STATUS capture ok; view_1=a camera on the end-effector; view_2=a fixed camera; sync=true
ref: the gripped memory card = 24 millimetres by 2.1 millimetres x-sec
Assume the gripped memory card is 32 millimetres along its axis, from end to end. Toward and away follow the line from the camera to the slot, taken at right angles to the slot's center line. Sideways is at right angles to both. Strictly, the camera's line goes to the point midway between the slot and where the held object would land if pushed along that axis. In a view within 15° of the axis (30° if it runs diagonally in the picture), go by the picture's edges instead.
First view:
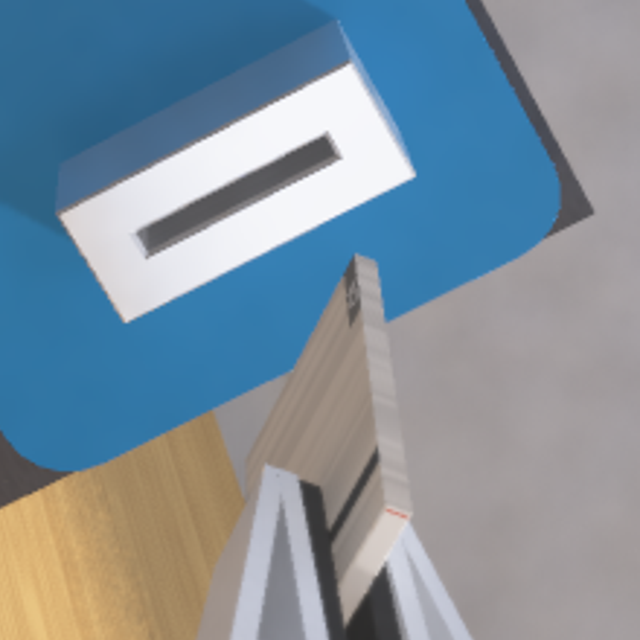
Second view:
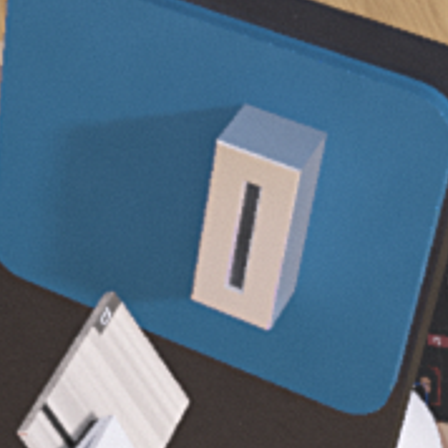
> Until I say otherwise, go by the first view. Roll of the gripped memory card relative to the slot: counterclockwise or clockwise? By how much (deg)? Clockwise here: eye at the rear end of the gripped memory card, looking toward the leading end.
38.5 degrees counterclockwise
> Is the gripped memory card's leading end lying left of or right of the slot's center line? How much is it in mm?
4.6 mm right
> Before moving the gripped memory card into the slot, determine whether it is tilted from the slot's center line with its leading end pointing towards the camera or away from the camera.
Towards
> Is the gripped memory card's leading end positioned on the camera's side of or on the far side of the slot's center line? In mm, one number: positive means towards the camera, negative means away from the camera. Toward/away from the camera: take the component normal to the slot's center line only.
2.5
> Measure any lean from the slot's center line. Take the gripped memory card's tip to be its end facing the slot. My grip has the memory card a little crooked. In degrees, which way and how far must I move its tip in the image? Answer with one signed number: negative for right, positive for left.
4.2°
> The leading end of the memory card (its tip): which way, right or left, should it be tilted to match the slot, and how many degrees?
Left, 4.2°
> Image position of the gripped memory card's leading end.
[309, 362]
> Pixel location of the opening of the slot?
[235, 195]
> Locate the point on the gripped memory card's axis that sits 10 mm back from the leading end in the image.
[313, 434]
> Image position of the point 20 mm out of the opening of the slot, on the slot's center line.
[247, 281]
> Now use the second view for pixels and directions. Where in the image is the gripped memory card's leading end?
[147, 347]
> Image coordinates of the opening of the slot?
[242, 238]
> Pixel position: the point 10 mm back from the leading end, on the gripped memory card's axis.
[123, 389]
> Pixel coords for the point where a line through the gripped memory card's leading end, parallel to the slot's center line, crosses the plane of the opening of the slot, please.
[242, 215]
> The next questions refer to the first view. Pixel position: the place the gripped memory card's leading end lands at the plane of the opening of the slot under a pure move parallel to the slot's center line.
[271, 169]
